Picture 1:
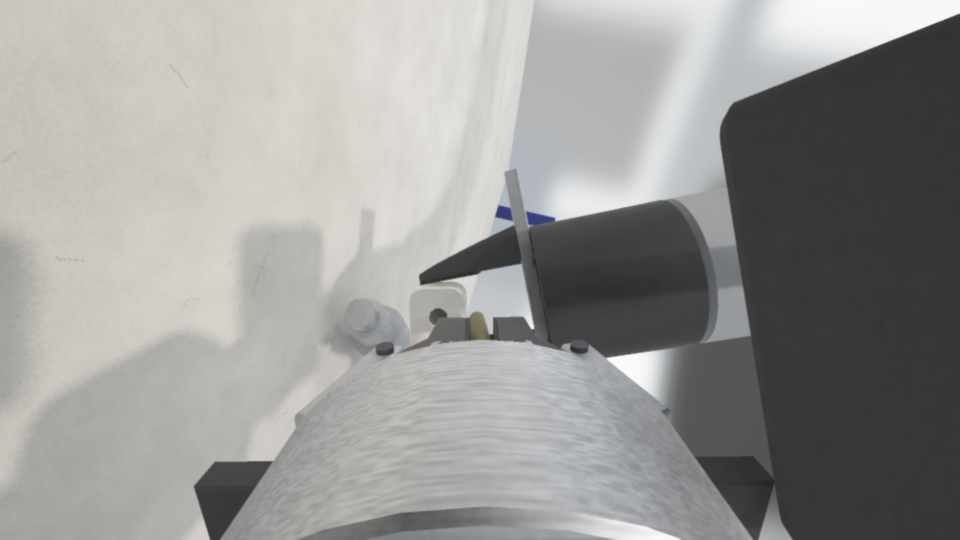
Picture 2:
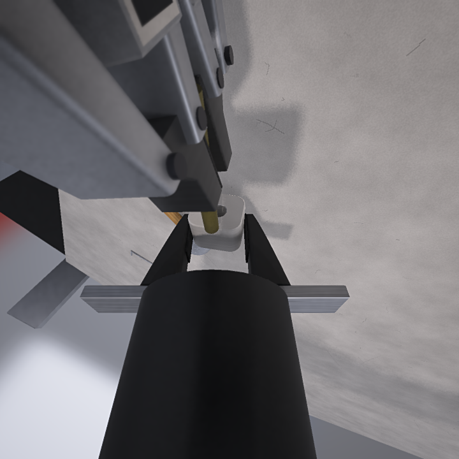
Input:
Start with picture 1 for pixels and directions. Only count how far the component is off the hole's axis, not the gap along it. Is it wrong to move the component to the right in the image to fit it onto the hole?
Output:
Yes

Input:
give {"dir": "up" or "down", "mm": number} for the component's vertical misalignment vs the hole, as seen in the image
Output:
{"dir": "up", "mm": 0.9}

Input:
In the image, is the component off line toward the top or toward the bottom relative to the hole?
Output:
Toward the top

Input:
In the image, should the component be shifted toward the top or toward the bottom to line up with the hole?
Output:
Toward the bottom

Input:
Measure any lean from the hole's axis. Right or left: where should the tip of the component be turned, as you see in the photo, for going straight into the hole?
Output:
right
